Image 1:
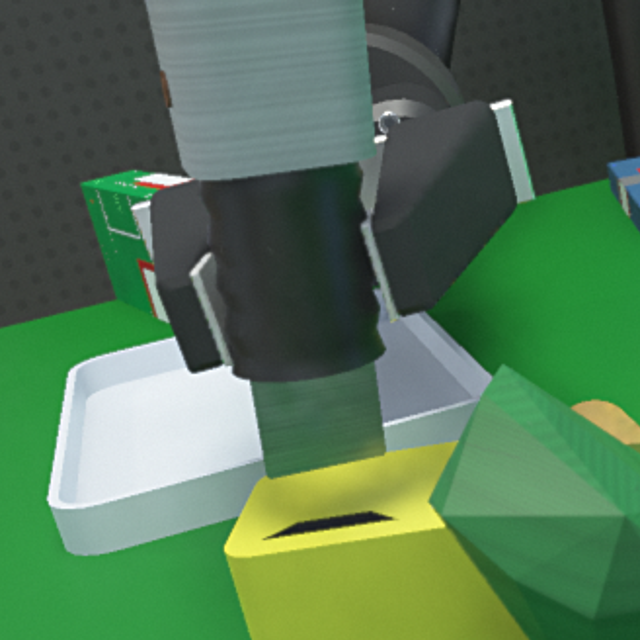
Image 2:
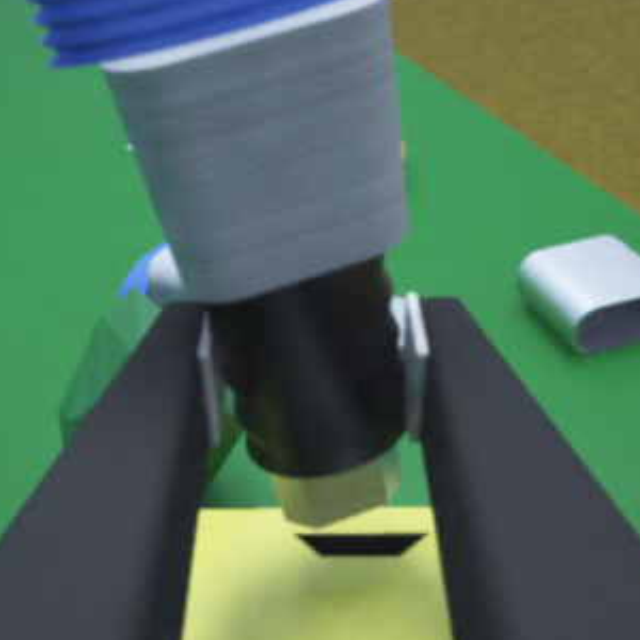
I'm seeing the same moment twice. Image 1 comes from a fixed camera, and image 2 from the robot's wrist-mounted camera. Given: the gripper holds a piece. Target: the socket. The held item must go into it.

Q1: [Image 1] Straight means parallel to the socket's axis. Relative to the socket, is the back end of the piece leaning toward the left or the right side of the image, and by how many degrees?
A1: Toward the right side, 5 degrees

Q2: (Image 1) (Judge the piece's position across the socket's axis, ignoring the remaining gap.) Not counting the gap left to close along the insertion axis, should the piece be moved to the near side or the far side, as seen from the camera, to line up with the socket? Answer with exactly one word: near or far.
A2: near

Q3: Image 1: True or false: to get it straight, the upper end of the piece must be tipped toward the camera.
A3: False

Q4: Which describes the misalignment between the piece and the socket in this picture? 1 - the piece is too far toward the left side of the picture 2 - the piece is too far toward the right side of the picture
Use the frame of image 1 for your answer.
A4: 2

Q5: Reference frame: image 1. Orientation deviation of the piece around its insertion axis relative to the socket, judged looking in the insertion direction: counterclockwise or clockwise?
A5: counterclockwise

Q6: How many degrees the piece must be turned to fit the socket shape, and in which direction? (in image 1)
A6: 21° clockwise

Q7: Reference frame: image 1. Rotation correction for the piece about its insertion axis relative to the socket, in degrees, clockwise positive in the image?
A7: +21
